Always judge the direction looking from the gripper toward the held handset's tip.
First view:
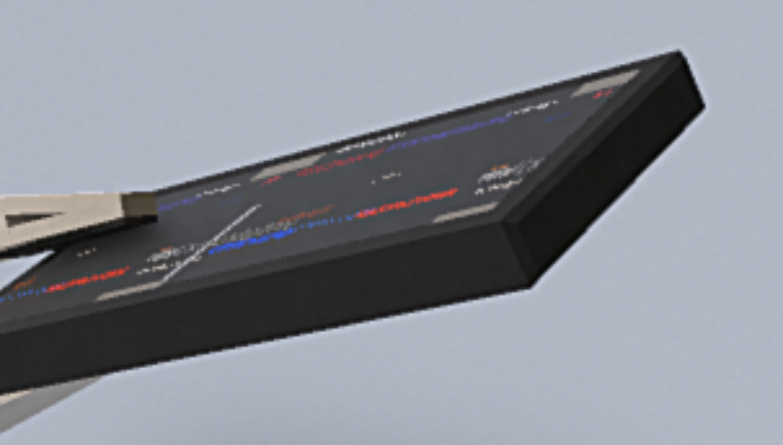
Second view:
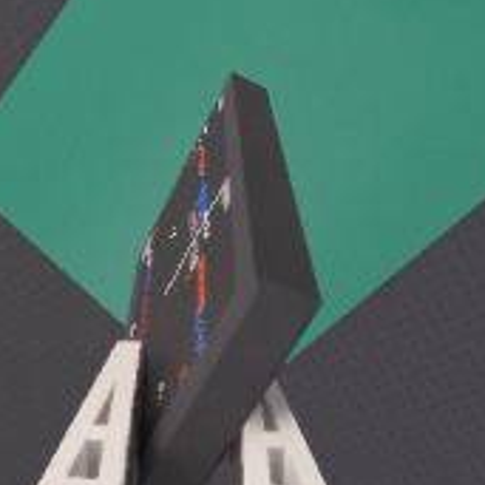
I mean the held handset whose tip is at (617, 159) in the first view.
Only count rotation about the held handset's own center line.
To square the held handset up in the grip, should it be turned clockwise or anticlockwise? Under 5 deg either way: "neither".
anticlockwise
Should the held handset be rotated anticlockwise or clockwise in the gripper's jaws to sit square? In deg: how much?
24 deg anticlockwise
